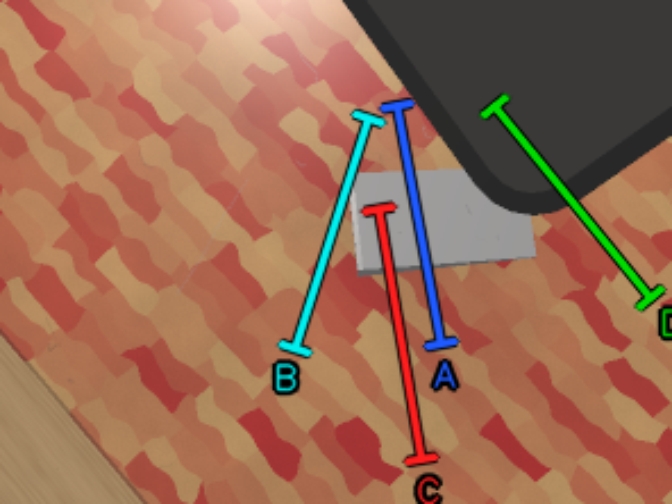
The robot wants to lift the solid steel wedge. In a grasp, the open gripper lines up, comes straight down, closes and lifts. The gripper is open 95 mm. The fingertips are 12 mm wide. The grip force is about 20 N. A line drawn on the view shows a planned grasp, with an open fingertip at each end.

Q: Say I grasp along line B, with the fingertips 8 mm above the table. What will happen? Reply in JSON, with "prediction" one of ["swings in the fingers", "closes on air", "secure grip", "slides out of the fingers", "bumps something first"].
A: {"prediction": "slides out of the fingers"}
